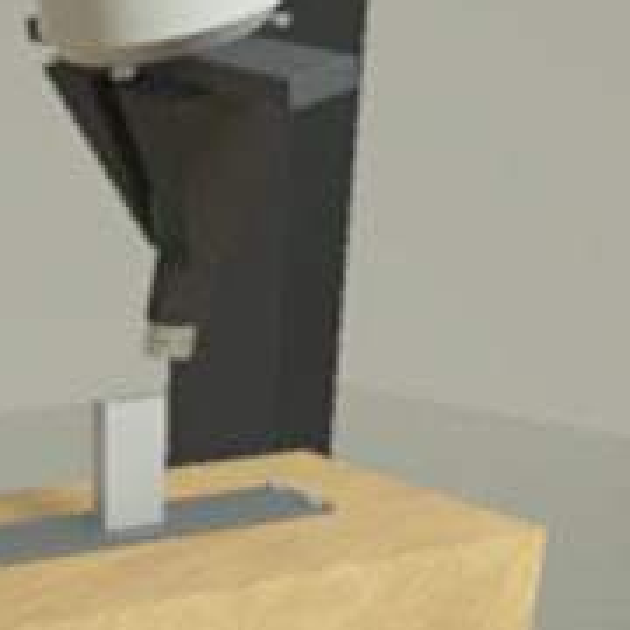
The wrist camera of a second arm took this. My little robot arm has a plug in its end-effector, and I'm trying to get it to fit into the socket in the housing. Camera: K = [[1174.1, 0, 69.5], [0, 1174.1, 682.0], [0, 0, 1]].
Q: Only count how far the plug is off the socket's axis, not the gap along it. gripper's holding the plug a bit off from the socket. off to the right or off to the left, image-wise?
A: to the right

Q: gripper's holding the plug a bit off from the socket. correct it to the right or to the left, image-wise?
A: to the left

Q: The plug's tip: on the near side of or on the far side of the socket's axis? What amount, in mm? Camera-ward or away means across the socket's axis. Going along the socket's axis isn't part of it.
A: Unclear from this view: probably between 23.0 mm to the near side and 0.0 mm. I'd look again from closer, or from another side.

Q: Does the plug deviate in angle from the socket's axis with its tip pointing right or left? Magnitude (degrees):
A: 9° left

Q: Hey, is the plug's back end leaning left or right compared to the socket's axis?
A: right

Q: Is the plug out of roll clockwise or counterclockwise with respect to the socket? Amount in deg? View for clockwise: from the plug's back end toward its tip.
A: Unclear from this view: probably between 14° clockwise and 19° counterclockwise. A closer look or another angle would help.
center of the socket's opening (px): (128, 398)
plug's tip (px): (167, 356)
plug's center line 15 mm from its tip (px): (178, 300)
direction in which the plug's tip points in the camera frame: [-0.14, 0.86, 0.49]
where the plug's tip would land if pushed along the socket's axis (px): (166, 403)
